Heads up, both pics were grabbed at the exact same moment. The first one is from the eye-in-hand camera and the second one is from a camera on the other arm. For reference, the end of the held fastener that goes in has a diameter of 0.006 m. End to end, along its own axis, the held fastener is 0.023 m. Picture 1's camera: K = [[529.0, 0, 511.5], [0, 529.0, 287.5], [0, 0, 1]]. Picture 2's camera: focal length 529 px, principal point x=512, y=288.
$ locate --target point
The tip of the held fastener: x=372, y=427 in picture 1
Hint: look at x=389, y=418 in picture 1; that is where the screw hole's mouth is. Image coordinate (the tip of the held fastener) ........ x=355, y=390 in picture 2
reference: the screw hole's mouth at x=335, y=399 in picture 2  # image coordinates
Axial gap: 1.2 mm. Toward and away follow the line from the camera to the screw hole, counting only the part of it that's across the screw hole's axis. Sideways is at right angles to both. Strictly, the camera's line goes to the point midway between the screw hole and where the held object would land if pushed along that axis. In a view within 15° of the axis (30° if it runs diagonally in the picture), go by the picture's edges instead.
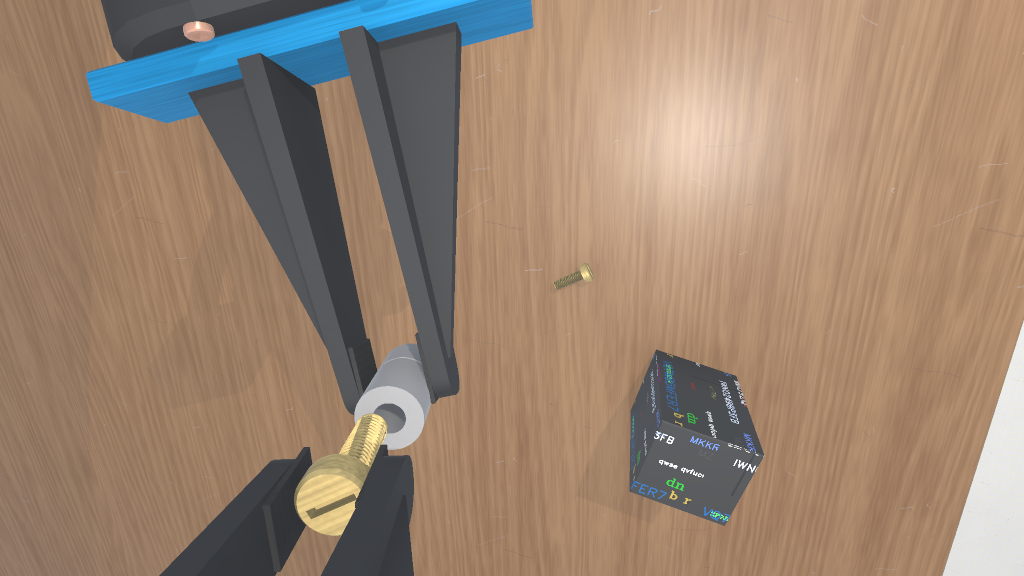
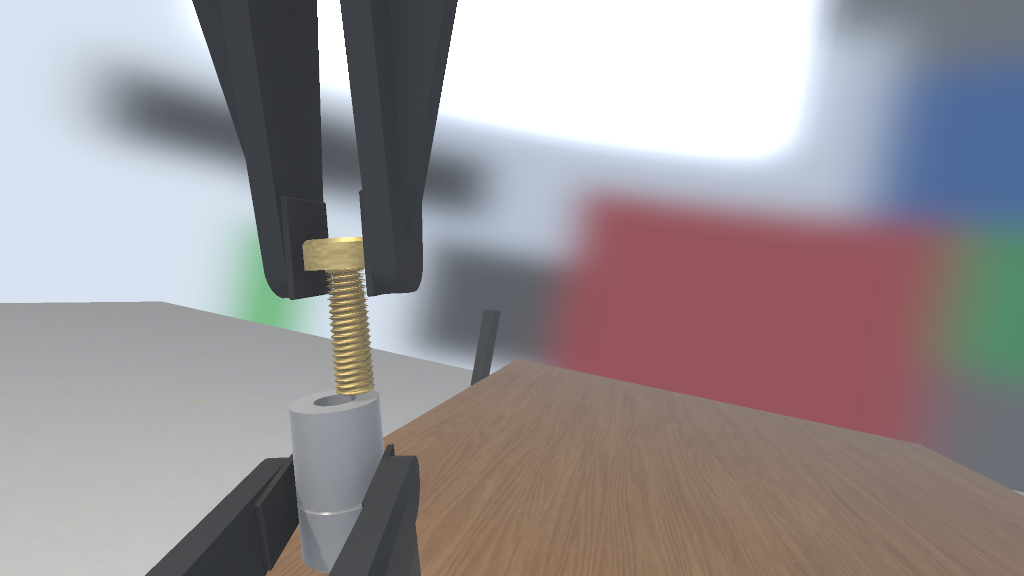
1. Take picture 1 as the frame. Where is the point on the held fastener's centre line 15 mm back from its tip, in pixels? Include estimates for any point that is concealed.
x=348, y=472

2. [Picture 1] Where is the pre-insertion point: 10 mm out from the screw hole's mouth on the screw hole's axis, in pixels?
x=376, y=446

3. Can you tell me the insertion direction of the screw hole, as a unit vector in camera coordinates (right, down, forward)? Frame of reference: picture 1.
[0.00, -0.24, 0.97]

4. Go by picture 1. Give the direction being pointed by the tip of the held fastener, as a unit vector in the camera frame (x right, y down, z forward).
[0.00, -0.23, 0.97]

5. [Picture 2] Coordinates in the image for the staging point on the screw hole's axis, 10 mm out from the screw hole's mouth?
x=329, y=335

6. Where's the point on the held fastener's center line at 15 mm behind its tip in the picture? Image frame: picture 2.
x=347, y=293

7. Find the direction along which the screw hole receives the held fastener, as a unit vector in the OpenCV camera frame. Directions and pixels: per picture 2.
[0.06, 1.00, 0.08]

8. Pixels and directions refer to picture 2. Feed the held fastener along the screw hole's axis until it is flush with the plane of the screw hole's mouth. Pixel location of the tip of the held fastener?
x=356, y=398

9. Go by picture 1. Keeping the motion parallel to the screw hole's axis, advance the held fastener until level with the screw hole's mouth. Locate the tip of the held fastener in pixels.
x=374, y=423
